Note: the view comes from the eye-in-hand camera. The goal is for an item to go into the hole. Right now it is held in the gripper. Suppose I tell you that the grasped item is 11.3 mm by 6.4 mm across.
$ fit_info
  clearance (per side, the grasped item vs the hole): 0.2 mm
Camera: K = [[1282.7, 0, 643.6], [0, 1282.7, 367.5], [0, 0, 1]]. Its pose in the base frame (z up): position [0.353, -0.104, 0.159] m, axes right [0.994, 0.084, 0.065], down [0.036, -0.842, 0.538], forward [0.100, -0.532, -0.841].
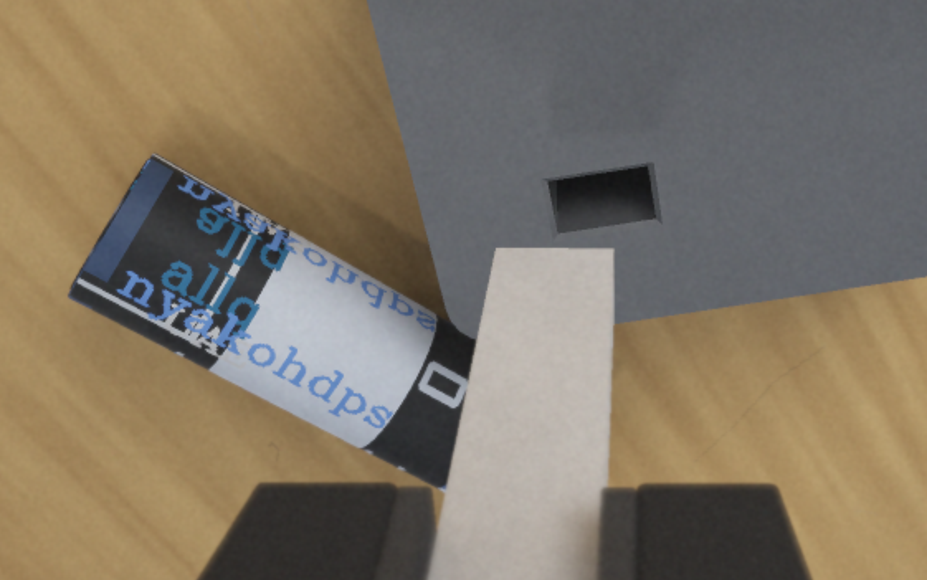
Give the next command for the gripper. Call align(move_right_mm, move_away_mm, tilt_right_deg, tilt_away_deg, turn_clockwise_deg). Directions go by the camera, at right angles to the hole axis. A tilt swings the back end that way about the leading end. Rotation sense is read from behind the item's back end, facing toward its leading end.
align(5.3, 4.0, 4, 0, -8)

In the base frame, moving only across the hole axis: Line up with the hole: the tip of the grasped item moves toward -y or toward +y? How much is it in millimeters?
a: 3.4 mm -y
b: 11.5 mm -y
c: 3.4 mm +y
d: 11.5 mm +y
a

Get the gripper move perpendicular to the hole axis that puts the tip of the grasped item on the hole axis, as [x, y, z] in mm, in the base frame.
[5.7, -3.4, 0.0]

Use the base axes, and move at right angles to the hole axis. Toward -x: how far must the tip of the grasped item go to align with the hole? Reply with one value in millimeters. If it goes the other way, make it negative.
-5.7

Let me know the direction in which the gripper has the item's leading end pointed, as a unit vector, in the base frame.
[0.06, 0.02, -1.00]

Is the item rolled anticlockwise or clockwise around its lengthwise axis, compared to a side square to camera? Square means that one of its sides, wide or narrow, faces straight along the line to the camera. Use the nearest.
anticlockwise

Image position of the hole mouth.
(602, 202)

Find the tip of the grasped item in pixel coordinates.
(556, 274)

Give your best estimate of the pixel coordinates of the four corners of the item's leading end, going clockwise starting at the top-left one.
(502, 250), (607, 250), (608, 297), (505, 297)

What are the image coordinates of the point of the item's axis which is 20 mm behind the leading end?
(542, 388)

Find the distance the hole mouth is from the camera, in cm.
15.0 cm

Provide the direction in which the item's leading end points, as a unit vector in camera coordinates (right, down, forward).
[0.00, -0.55, 0.84]

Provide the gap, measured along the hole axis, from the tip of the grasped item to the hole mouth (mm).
24.4 mm

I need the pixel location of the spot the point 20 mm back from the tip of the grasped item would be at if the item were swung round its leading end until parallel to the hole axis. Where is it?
(557, 386)

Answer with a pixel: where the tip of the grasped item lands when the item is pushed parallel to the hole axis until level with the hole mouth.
(554, 172)

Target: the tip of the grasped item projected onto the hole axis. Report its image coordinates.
(611, 307)
